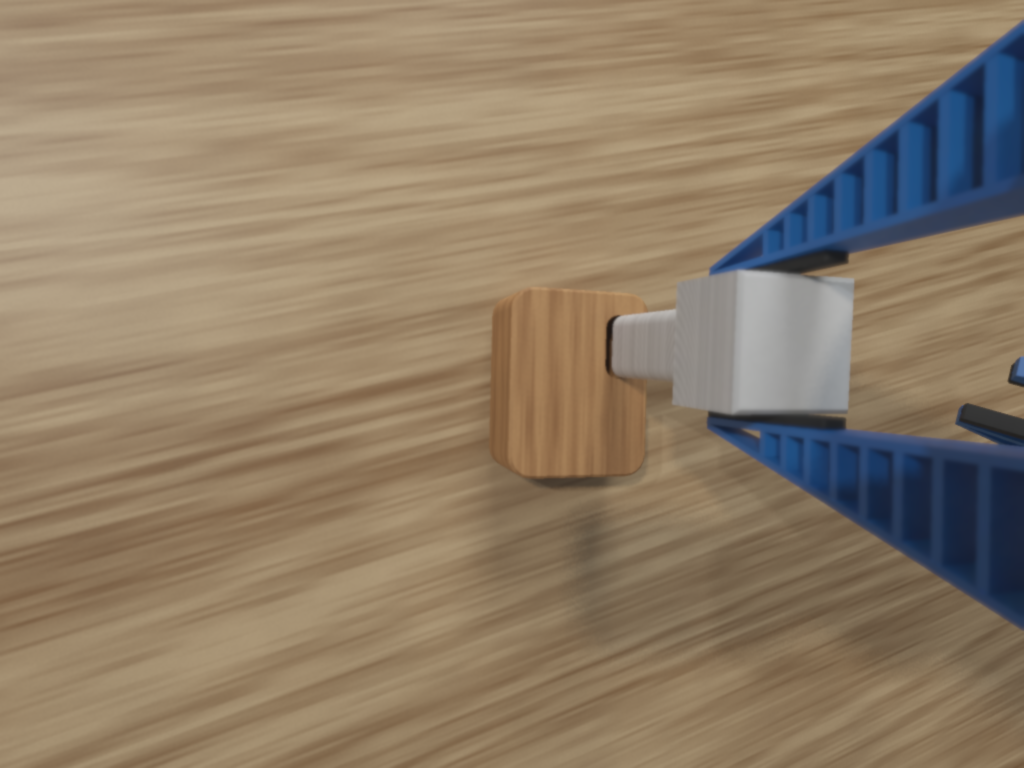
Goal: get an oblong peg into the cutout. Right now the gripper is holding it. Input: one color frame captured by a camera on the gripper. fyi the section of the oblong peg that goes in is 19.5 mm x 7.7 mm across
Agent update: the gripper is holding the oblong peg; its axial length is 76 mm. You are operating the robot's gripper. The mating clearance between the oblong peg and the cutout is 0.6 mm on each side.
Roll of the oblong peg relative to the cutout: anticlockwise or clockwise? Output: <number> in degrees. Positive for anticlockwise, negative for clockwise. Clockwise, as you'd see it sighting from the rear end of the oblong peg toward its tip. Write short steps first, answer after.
Across its tip, its midline runs from [622, 376] to [624, 316]
Matched to the cutout, that would run from [622, 376] to [625, 316]
So it's rolled about 1° anticlockwise
Answer: +1
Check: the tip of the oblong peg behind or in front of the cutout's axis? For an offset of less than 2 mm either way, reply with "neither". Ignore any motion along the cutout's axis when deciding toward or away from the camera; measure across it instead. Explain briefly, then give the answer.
Tip at [623, 346], cutout at [618, 347]
Gap along the axis ≈ 3.4 mm
Pushed straight in, it lands at [618, 347]
Its miss has a component of 0.8 px away from the viewer
Scale that way ≈ 2.83 px/mm
Offset = 0.8 / 2.83 = 0.3 mm
Answer: neither
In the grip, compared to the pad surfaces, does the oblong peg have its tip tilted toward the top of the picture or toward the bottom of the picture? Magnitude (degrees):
2 degrees up
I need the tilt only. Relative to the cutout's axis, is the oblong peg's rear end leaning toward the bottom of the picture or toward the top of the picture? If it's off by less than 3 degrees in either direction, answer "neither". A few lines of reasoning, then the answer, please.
Tip at [623, 346]
50 mm back along its center line: [718, 345]
If it were straight, that would be at [718, 337]
The difference has a component of 8.4 px toward the bottom of the picture
At about 4.23 px/mm, that's 8.4 / 4.23 = 2.0 mm
Its rear end leans asin(2.0 / 50) = 2° that way, so its tip points toward the top of the picture
Answer: neither
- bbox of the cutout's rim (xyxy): [605, 315, 630, 378]
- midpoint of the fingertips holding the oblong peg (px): [717, 348]
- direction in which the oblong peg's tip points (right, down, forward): [-0.27, -0.05, 0.96]
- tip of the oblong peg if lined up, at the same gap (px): [622, 346]
